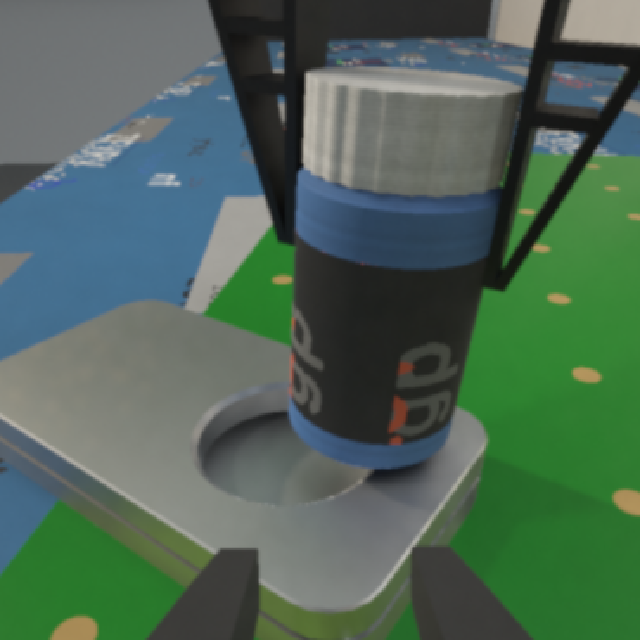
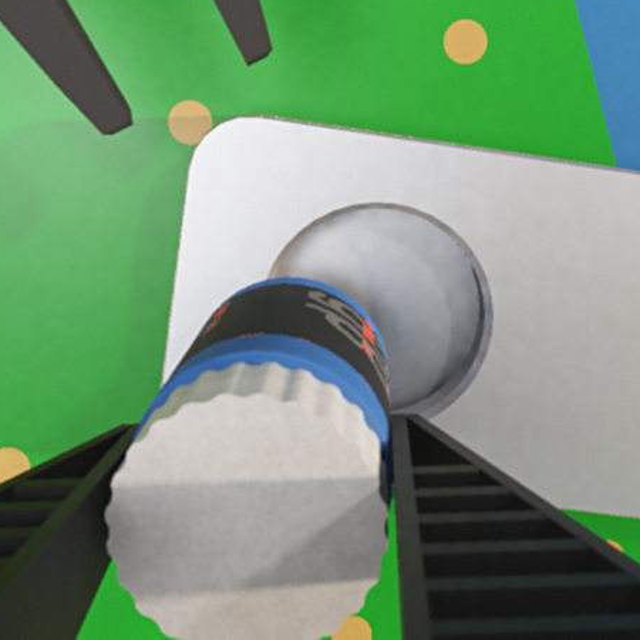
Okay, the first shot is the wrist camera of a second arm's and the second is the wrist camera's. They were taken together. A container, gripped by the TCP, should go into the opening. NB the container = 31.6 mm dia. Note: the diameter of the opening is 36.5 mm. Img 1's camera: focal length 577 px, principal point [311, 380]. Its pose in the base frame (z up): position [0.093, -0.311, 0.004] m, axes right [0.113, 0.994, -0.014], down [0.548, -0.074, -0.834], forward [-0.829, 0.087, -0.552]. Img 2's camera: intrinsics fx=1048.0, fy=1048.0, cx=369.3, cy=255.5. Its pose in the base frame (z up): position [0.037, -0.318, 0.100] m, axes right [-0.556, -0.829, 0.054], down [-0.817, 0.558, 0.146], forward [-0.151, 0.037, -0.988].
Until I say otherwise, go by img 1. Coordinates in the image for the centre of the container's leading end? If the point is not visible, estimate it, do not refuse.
[368, 421]
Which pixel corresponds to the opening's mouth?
[288, 435]
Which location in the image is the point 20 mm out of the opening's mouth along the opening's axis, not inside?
[284, 349]
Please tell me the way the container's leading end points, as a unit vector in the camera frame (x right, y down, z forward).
[-0.05, 0.83, 0.55]
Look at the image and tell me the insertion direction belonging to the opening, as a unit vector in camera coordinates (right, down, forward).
[0.01, 0.83, 0.55]
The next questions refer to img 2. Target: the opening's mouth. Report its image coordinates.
[376, 319]
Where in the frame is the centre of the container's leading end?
[291, 369]
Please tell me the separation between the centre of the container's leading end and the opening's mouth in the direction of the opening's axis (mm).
3 mm
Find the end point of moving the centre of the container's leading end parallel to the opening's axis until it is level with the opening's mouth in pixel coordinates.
[291, 365]
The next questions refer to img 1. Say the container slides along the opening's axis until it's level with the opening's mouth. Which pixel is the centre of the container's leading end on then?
[367, 433]
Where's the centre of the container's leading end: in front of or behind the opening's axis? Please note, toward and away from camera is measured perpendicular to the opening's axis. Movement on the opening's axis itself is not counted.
Behind
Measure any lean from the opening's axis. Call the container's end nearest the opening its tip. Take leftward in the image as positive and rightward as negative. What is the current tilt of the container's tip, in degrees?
4°
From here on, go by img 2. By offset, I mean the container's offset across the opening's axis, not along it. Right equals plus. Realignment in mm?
14 mm
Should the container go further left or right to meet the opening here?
right
